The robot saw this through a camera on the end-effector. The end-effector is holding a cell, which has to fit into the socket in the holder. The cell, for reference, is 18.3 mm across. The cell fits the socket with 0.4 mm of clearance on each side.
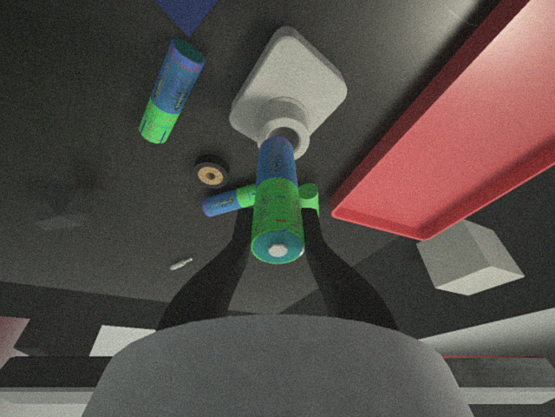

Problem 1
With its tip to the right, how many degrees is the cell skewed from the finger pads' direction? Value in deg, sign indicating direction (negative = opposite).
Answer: -1
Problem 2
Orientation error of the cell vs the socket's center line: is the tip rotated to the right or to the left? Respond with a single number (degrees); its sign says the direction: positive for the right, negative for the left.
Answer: -1
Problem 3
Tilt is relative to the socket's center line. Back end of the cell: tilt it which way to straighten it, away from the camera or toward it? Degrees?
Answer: Away from the camera, 9°
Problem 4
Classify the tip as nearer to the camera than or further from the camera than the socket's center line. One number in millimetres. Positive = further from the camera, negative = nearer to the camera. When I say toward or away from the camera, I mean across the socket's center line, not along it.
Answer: -5.0
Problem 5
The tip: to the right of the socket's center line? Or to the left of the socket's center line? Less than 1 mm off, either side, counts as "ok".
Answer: Left
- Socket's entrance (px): (283, 142)
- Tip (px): (276, 152)
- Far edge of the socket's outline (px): (283, 155)
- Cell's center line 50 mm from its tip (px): (277, 216)
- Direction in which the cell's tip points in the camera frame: [-0.01, -0.66, 0.75]
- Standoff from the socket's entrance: 15.6 mm
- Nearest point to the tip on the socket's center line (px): (283, 159)
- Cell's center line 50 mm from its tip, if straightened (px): (276, 230)
